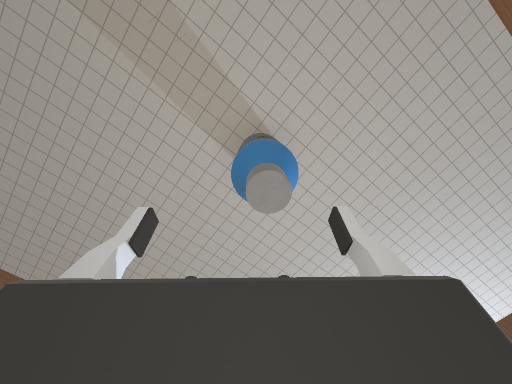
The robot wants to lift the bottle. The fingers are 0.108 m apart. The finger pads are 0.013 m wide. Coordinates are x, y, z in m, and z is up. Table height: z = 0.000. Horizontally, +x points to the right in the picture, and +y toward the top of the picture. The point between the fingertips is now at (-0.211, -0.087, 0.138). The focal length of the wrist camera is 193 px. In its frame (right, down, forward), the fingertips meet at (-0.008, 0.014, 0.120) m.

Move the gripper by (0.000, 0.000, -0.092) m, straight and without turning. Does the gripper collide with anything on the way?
Yes

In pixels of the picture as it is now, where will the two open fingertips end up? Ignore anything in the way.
(196, 175) and (297, 175)

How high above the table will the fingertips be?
0.046 m

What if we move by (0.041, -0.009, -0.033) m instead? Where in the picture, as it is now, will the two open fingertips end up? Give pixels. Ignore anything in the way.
(229, 205) and (363, 205)

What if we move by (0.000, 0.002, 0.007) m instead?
(150, 215) and (334, 214)

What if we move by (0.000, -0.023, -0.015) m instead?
(171, 233) and (318, 232)

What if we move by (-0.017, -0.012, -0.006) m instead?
(138, 225) and (299, 224)
